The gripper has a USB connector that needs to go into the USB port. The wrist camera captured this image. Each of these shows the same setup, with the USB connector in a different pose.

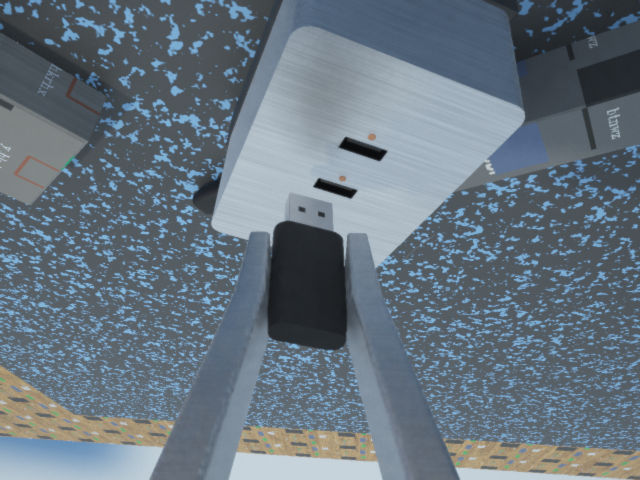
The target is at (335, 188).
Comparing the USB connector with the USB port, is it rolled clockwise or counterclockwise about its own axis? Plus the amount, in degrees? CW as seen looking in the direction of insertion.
2° counterclockwise
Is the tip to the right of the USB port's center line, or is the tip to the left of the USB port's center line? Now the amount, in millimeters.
7 mm left
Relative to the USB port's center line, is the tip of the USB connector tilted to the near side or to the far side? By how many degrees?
11° to the far side
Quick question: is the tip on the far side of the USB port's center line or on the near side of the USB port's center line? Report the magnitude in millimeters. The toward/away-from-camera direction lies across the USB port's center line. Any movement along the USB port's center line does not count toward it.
6 mm to the near side
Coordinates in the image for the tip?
(308, 203)
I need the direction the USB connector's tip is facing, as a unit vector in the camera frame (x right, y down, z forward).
[-0.01, -0.72, 0.69]
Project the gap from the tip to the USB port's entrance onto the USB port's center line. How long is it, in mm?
11 mm

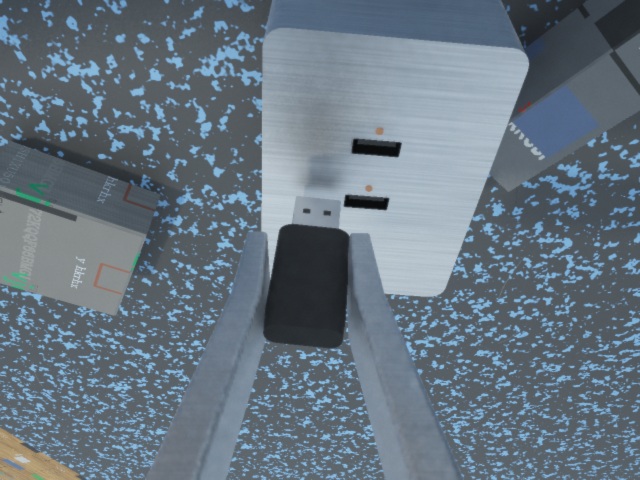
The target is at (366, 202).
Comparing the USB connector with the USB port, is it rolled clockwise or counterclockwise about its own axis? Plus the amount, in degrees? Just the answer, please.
0°
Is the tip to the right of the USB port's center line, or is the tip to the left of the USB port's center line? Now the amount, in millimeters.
13 mm left
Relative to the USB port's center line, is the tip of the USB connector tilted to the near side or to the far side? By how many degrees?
0°
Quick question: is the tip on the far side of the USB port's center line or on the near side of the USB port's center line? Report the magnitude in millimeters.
3 mm to the near side
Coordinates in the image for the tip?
(317, 203)
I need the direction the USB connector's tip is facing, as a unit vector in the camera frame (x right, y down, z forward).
[0.07, -0.71, 0.70]
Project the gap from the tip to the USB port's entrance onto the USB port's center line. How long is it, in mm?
4 mm
